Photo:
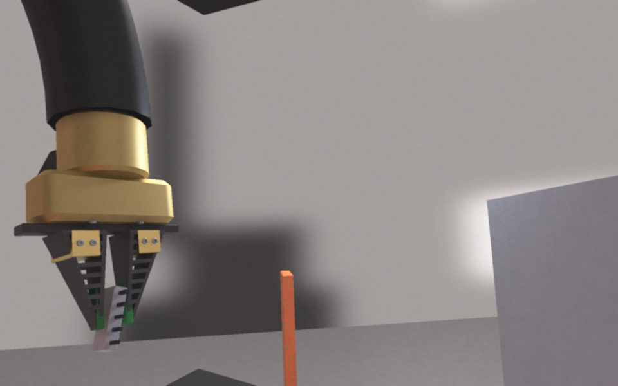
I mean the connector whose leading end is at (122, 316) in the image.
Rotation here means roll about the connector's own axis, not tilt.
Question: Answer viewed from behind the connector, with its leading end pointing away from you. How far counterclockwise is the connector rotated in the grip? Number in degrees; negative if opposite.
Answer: 15
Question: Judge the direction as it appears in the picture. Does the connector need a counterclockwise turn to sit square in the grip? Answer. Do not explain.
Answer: yes
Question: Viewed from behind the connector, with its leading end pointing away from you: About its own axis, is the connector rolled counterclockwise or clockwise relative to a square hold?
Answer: counterclockwise
